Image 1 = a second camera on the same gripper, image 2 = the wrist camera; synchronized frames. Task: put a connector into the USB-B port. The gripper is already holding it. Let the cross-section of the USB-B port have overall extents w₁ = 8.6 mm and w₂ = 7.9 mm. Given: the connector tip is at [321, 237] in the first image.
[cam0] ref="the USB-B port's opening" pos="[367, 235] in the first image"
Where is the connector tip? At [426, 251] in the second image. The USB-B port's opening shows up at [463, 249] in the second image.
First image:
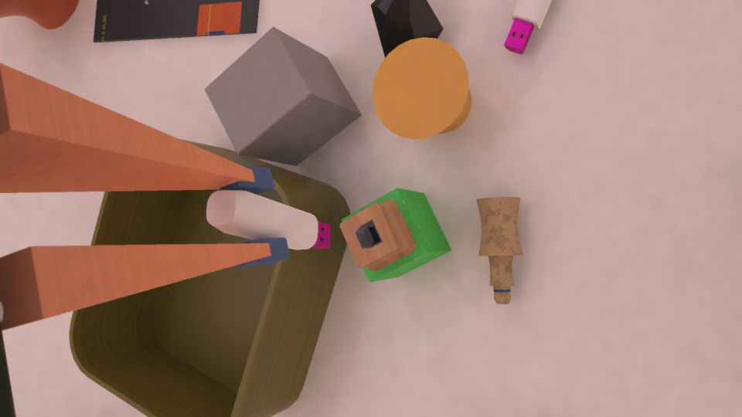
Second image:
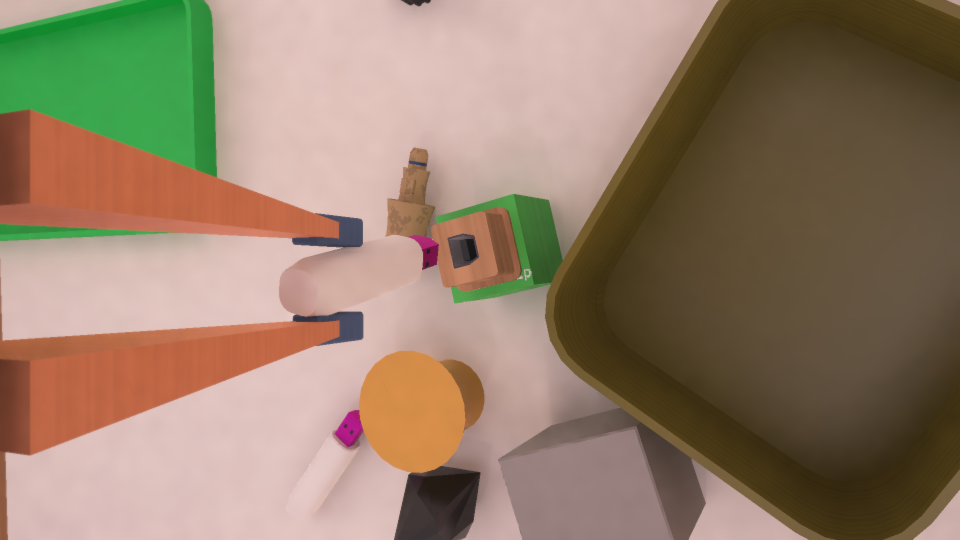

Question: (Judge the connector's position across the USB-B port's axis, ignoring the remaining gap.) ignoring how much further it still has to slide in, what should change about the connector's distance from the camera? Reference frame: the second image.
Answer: make it farther
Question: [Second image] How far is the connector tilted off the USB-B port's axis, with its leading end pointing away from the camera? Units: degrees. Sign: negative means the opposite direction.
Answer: -1
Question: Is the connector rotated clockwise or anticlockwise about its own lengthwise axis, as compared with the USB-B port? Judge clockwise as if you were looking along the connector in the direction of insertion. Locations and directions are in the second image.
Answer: clockwise
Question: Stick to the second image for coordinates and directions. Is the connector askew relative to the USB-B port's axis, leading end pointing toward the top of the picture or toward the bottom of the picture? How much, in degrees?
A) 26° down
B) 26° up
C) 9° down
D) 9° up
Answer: D
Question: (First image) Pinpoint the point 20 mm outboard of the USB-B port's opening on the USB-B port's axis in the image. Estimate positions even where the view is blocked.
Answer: [344, 235]
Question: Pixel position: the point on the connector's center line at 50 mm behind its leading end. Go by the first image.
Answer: [227, 209]
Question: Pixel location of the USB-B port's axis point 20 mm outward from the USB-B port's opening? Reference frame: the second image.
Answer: [432, 250]
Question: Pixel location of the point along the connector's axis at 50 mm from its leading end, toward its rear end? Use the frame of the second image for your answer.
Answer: [306, 289]
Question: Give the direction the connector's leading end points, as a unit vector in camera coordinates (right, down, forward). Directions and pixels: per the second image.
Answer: [0.44, -0.18, 0.88]
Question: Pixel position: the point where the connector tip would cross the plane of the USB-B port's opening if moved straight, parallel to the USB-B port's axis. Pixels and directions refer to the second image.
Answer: [474, 251]
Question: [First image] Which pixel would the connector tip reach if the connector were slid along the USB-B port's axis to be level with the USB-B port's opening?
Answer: [359, 236]
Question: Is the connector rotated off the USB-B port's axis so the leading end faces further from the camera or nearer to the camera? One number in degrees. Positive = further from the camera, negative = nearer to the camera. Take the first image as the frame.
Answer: -1
